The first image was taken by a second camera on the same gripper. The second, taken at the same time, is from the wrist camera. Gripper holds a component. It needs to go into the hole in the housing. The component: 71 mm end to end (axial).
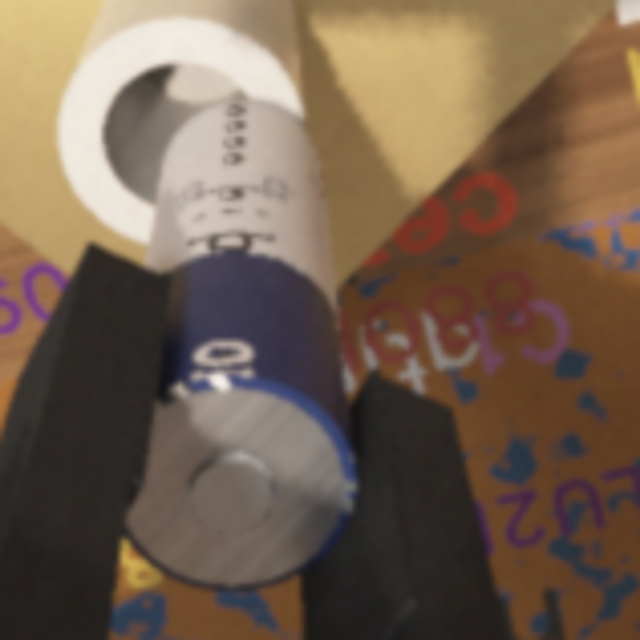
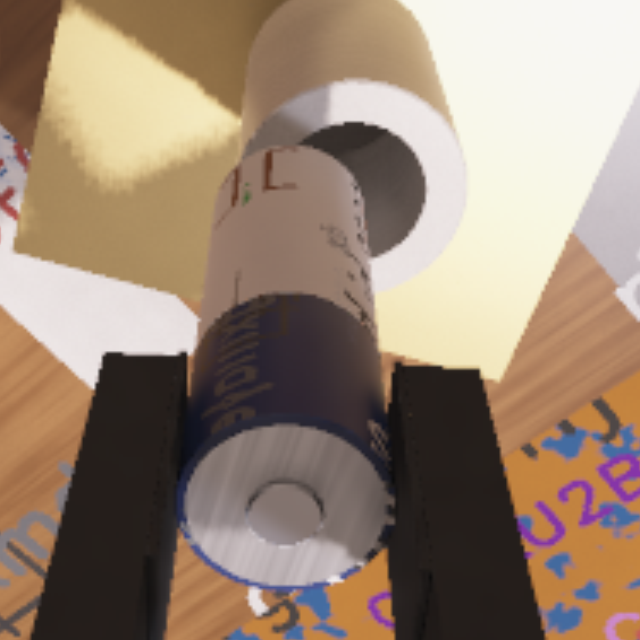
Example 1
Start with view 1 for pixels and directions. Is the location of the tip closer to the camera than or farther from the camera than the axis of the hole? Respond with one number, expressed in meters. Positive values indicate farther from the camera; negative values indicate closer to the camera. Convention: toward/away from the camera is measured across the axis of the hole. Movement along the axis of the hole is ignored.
0.0024
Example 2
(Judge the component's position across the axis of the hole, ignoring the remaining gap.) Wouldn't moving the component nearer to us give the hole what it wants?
Yes
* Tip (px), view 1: [242, 176]
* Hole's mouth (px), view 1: [181, 137]
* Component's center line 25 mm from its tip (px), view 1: [239, 258]
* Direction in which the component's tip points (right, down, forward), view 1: [-0.01, -0.26, 0.96]
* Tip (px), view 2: [288, 215]
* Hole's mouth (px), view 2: [350, 194]
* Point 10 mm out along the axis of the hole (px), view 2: [352, 222]
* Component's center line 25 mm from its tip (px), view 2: [287, 294]
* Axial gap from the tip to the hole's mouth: 0.0061 m
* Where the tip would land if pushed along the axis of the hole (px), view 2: [288, 198]
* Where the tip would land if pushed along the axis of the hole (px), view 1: [242, 159]
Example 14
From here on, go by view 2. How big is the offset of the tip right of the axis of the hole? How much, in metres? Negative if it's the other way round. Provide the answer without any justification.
-0.0088
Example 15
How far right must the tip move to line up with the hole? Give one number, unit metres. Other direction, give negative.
0.0088
